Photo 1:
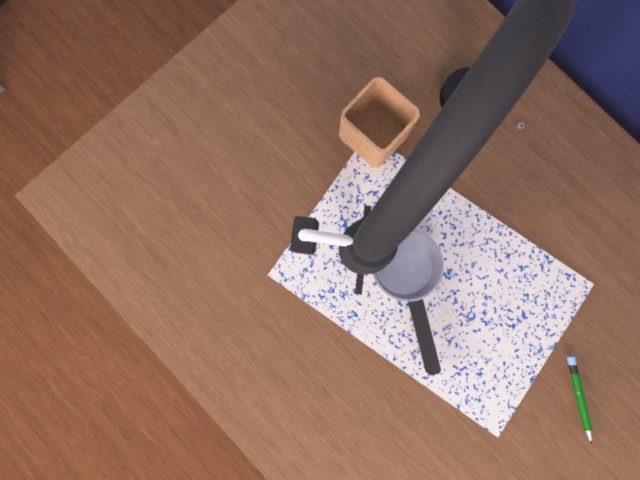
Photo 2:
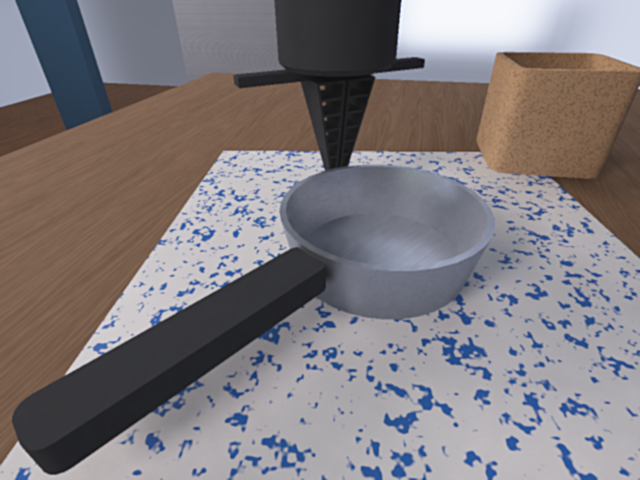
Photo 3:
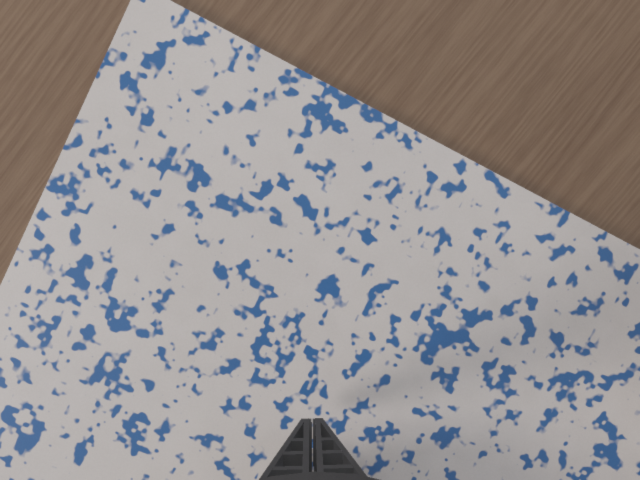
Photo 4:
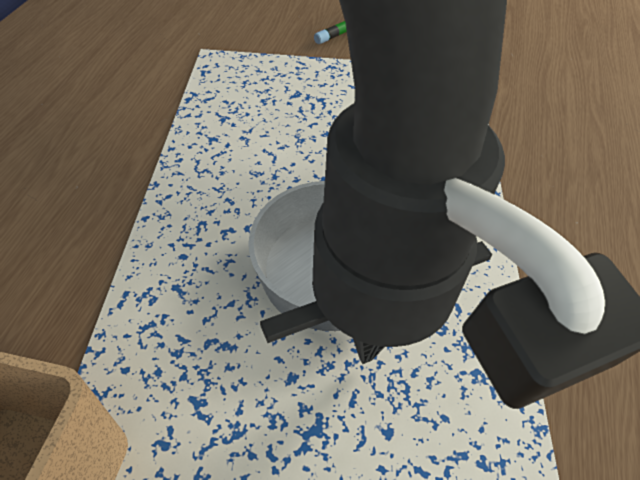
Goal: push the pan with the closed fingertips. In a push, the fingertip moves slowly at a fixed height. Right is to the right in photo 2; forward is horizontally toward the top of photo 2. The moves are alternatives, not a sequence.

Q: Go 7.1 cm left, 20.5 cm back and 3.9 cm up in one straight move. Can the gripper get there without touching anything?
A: No

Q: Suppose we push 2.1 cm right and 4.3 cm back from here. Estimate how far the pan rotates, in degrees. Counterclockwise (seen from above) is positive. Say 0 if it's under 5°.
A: -7

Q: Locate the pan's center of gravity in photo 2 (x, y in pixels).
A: (367, 248)

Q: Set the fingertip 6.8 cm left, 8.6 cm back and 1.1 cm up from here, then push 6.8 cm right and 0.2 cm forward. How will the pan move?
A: It slides along with almost no turn.

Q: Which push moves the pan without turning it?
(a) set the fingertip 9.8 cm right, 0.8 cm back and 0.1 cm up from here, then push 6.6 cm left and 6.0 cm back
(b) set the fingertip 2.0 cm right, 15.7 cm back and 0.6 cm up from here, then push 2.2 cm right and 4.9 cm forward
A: (a)

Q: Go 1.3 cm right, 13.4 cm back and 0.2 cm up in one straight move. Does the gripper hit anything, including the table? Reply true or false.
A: true

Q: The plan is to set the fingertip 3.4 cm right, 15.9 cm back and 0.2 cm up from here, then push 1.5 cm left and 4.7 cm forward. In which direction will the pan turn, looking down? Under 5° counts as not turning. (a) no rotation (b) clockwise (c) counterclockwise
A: a

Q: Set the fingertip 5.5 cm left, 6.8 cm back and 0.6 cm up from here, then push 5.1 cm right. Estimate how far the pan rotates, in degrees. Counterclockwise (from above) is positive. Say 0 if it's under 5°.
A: -12

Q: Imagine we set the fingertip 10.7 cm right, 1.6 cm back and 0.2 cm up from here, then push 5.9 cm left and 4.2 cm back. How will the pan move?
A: It slides along with almost no turn.

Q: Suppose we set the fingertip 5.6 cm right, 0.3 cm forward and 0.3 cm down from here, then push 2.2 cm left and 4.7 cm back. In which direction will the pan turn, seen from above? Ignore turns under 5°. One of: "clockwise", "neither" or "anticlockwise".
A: neither
